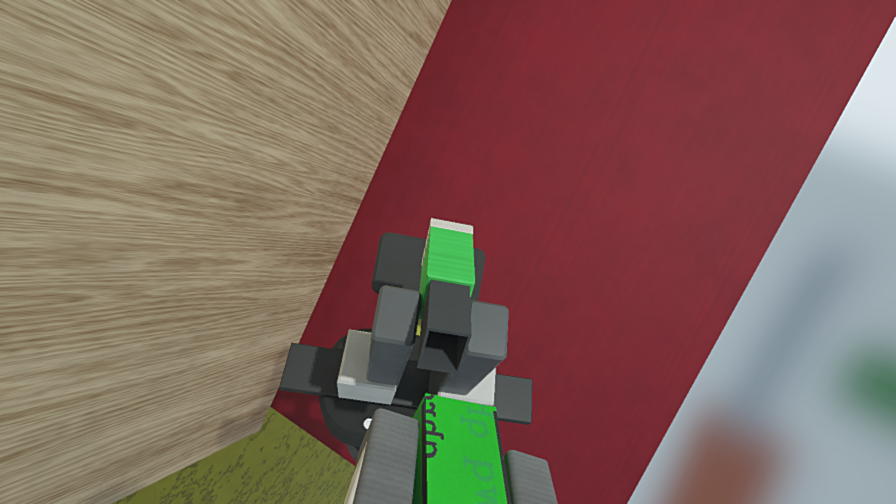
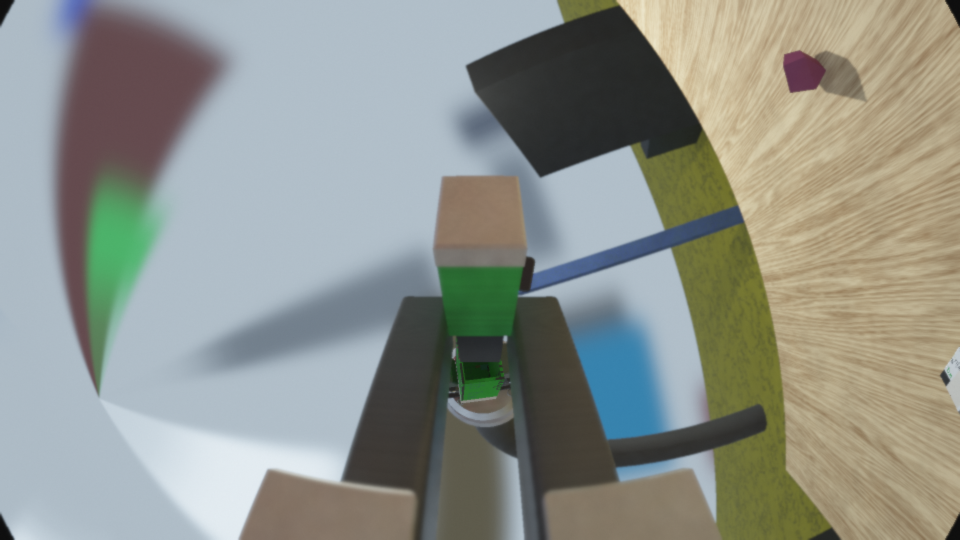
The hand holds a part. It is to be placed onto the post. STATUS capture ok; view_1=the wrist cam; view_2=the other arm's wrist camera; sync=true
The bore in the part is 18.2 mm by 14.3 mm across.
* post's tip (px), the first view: (443, 351)
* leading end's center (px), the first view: (445, 426)
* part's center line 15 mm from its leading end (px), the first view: (448, 488)
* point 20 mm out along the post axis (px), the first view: (441, 409)
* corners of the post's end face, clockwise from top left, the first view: (427, 327), (471, 334), (458, 374), (417, 367)
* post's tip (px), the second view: (480, 338)
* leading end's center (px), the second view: (479, 357)
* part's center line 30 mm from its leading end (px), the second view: (475, 379)
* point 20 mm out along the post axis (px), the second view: (480, 360)
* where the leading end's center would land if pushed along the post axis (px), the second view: (479, 327)
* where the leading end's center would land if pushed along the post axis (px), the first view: (446, 341)
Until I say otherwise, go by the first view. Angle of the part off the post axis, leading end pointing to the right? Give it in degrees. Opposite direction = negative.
-4
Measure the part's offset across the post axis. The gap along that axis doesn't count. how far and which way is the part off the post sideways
0.9 mm right
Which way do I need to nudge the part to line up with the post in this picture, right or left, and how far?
Left, 0.9 mm
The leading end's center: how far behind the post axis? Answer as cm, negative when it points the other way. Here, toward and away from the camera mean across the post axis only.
-0.40
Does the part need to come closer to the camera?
No.
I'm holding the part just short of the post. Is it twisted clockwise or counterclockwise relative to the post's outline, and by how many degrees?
Clockwise, 9 degrees.
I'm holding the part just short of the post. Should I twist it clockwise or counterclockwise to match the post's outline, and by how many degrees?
Counterclockwise, 9 degrees.
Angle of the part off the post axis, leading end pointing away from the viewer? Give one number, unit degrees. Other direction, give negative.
-1
